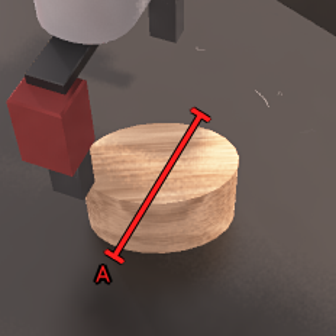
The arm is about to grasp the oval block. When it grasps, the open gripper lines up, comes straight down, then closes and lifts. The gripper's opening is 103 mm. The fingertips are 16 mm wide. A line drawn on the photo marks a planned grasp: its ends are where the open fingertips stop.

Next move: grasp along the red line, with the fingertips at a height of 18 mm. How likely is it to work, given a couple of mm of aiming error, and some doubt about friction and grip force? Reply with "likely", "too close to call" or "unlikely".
likely
